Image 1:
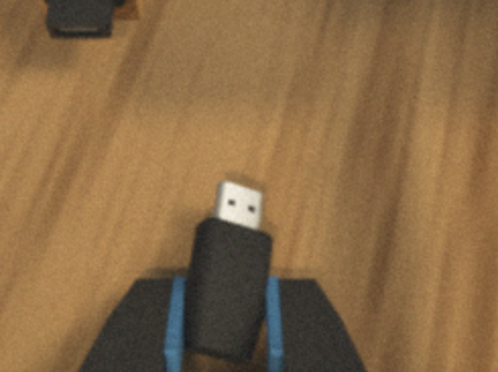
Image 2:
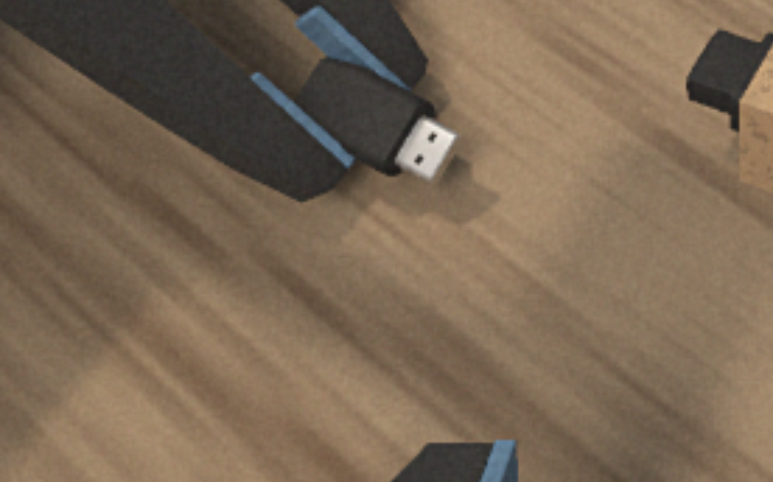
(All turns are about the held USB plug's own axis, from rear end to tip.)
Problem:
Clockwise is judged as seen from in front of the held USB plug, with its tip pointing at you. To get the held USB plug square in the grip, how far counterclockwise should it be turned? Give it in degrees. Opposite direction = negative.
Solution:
-27
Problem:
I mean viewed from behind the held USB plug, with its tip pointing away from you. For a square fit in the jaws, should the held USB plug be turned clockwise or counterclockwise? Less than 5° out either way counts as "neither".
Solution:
Counterclockwise
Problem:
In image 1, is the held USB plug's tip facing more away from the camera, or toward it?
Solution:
Away
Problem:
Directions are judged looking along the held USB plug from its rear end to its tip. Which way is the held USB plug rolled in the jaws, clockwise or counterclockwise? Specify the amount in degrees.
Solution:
27° clockwise
